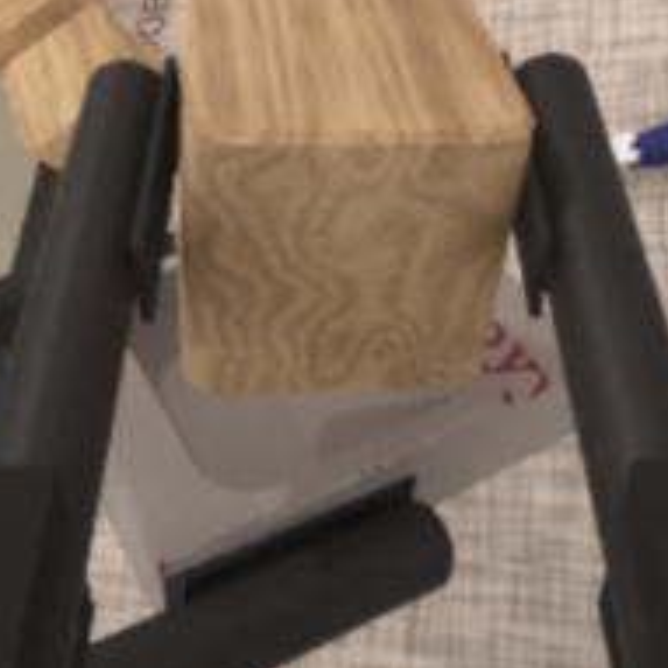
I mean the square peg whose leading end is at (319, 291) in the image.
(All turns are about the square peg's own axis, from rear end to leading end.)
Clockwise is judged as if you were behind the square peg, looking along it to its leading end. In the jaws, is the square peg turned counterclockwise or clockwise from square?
Counterclockwise
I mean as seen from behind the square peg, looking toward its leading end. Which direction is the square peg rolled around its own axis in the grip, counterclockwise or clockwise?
Counterclockwise
